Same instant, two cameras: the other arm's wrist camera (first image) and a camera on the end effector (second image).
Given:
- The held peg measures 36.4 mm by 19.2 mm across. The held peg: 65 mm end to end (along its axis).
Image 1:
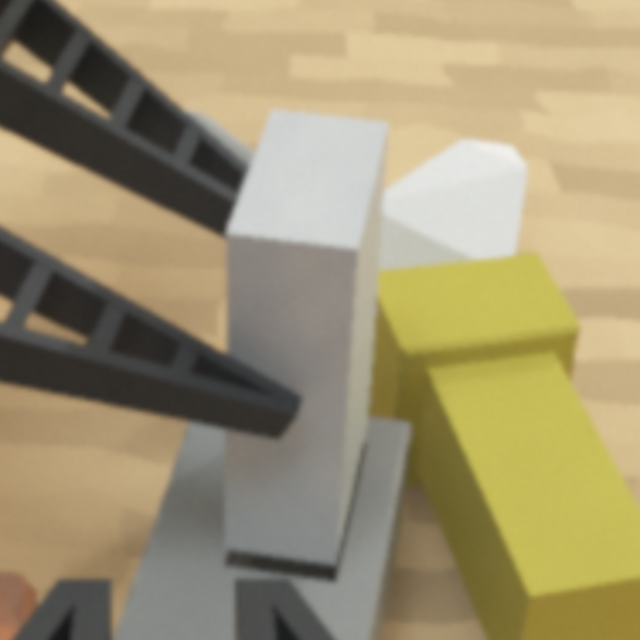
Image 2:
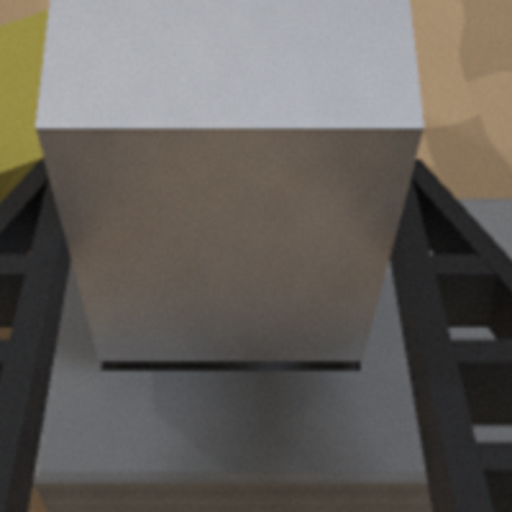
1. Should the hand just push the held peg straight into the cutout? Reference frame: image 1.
Yes. It's lined up and straight, so slide it straight in.

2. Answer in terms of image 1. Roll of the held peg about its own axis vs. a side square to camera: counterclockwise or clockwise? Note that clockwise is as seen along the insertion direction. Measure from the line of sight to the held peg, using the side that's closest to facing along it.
clockwise
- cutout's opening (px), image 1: (298, 501)
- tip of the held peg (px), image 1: (298, 485)
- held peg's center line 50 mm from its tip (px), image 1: (309, 253)
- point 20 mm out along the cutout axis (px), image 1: (302, 416)
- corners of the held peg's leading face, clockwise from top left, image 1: (264, 412), (366, 426), (336, 565), (224, 548)
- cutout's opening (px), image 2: (230, 303)
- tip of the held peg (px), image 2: (230, 293)
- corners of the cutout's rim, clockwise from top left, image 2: (109, 240), (352, 240), (361, 370), (100, 371)
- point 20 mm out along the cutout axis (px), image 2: (230, 246)
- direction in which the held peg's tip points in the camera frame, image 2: [0.00, 0.60, 0.80]
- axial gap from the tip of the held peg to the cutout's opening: 4.1 mm
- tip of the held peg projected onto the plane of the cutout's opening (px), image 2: (230, 304)
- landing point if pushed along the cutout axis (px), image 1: (297, 501)
